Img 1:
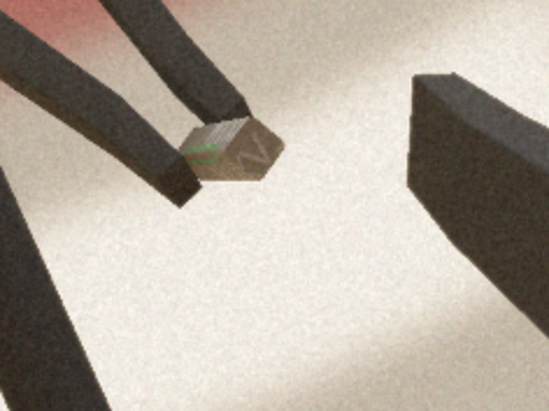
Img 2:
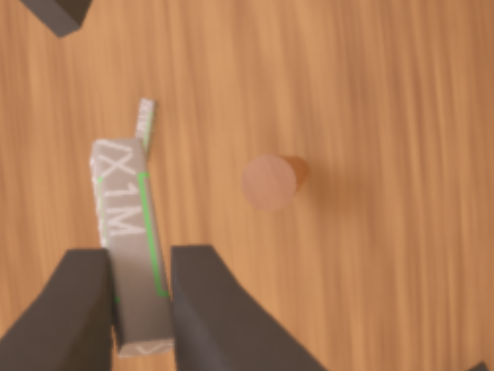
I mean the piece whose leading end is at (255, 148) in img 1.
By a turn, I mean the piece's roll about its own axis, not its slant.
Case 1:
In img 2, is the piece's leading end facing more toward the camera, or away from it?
Away
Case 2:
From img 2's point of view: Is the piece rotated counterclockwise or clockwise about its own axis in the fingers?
Clockwise
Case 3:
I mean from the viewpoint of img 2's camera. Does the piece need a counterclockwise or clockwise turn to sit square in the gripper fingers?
Counterclockwise
